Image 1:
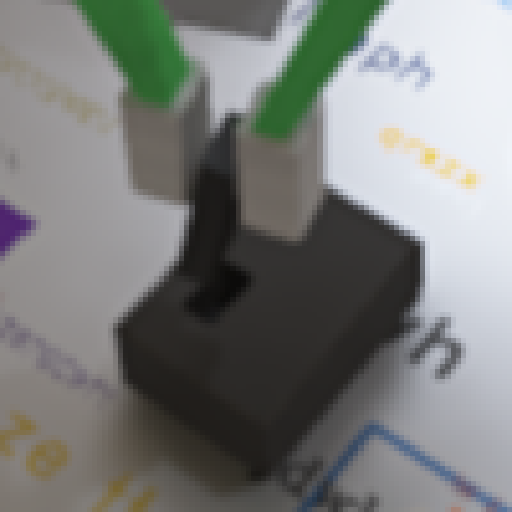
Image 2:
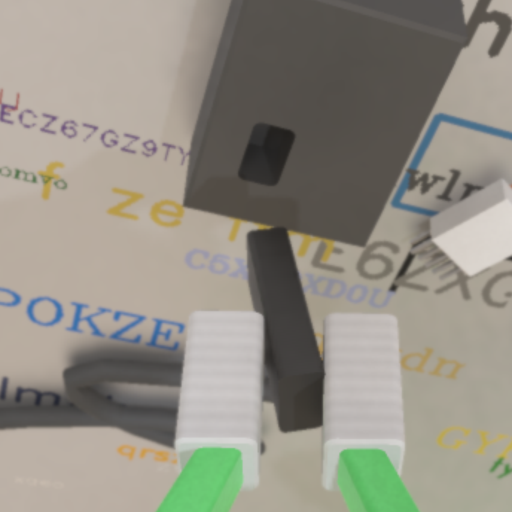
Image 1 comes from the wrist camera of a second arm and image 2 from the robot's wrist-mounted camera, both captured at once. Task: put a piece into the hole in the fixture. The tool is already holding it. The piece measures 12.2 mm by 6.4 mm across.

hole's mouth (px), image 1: (218, 292)
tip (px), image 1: (205, 253)
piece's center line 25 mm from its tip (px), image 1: (228, 162)
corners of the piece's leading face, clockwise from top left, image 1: (201, 218), (236, 234), (208, 288), (172, 272)
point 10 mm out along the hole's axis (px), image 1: (215, 258)
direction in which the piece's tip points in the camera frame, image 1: [-0.16, 0.65, 0.74]
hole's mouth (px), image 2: (266, 155)
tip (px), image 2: (267, 257)
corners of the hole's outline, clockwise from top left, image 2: (255, 120), (297, 131), (276, 187), (235, 178)
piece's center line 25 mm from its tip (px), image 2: (295, 377)
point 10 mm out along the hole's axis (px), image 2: (263, 196)
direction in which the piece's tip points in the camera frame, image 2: [-0.23, -0.70, 0.67]
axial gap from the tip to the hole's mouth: 18.6 mm
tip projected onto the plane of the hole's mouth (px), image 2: (271, 178)
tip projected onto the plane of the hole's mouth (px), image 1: (211, 316)
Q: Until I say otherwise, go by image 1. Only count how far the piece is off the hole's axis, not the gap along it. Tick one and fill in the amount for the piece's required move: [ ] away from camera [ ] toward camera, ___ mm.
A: Away from camera, 4.8 mm
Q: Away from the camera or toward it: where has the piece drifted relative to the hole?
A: Toward it
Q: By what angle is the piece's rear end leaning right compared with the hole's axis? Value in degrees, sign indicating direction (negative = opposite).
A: 11
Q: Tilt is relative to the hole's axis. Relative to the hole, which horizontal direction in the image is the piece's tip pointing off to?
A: Left
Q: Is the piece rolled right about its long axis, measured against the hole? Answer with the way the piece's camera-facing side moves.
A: yes
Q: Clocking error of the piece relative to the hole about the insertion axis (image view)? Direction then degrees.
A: CCW 16 deg
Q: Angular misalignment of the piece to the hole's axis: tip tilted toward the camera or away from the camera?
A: away
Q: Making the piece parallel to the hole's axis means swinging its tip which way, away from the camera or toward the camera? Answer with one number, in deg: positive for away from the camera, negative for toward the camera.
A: -2
